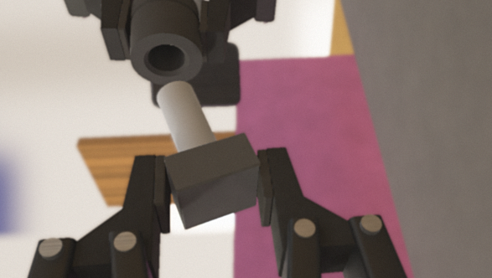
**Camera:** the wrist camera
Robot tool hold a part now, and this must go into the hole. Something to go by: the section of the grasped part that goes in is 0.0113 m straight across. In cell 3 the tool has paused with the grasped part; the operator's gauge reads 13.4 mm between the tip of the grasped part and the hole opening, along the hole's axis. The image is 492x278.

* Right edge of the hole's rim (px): (185, 61)
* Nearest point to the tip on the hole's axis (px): (167, 93)
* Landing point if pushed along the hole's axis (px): (174, 63)
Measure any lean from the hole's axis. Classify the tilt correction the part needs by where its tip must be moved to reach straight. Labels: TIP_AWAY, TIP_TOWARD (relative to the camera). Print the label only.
TIP_TOWARD
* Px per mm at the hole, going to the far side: 2.3
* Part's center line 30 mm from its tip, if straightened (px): (178, 179)
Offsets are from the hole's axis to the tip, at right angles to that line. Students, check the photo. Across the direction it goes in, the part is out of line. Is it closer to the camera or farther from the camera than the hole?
Farther
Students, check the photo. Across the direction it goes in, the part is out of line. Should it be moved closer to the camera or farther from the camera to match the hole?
Closer
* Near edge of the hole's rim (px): (166, 47)
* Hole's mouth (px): (166, 61)
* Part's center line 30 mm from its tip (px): (208, 171)
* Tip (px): (175, 95)
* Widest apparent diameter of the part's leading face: 37 px
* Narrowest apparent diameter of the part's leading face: 25 px
